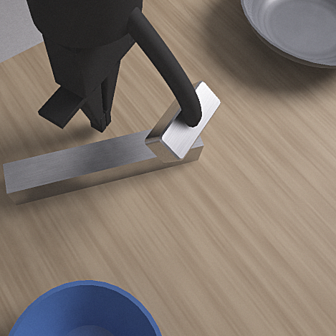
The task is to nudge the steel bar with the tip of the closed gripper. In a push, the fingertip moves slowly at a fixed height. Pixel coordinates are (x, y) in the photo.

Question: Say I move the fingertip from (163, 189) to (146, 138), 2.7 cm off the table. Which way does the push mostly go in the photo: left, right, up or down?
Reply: up

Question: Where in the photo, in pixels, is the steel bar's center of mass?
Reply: (105, 162)

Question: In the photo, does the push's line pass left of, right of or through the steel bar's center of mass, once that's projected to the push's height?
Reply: Right of it

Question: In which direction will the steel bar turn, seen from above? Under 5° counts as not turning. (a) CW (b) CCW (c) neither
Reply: b
